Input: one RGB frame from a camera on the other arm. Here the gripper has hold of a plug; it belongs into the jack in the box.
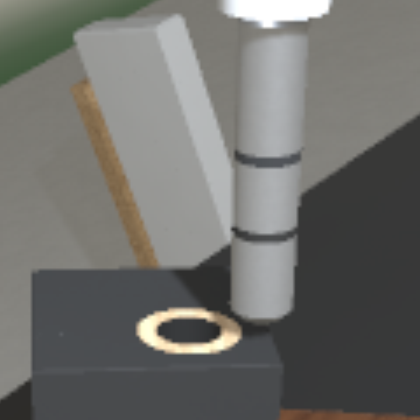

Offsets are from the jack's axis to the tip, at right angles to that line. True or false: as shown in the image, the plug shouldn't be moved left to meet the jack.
False
